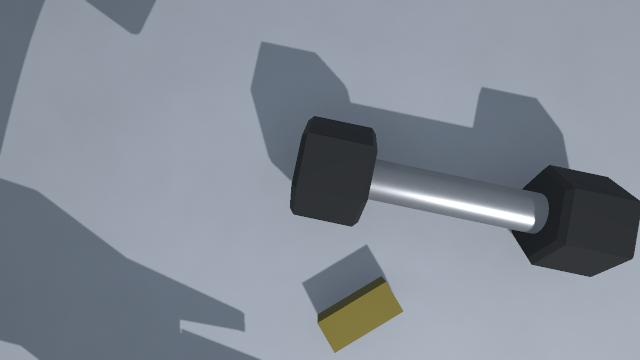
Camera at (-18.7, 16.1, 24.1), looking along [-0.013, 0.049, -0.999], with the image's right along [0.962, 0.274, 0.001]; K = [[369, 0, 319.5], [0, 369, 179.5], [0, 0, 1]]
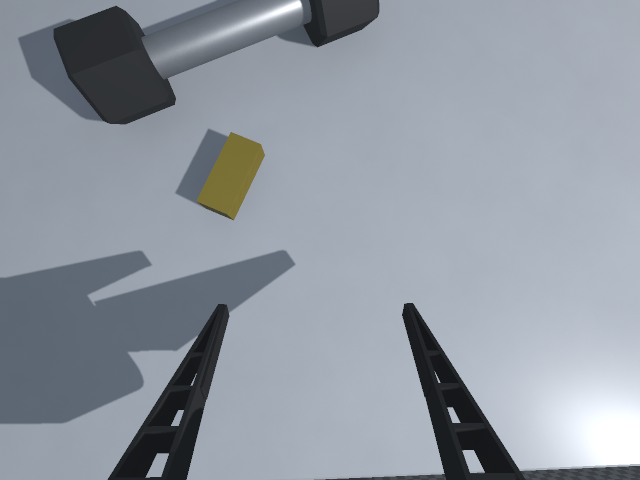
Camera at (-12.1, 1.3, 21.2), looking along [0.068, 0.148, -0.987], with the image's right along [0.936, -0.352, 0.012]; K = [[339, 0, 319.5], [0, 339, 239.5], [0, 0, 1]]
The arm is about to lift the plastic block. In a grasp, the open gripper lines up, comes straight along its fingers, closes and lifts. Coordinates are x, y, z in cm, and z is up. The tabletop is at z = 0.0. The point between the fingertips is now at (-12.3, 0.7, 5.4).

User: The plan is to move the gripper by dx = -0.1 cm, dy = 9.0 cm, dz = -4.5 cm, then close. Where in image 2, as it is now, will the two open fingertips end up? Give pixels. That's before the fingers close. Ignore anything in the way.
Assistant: (200, 170) and (328, 170)

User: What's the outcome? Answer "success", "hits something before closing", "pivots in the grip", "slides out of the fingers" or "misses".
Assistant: success

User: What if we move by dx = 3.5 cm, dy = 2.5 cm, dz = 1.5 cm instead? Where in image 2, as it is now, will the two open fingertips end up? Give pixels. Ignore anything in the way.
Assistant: (279, 227) and (463, 227)

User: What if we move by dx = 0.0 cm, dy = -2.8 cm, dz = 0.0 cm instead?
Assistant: (248, 371) and (427, 369)

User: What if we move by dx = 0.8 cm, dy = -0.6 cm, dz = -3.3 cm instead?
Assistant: (261, 313) and (405, 312)

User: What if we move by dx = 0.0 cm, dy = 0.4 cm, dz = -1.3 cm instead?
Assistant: (232, 301) and (393, 300)

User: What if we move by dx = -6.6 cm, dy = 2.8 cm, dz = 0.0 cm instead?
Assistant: (71, 302) and (247, 301)

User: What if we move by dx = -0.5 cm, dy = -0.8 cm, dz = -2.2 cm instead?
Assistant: (234, 327) and (389, 326)
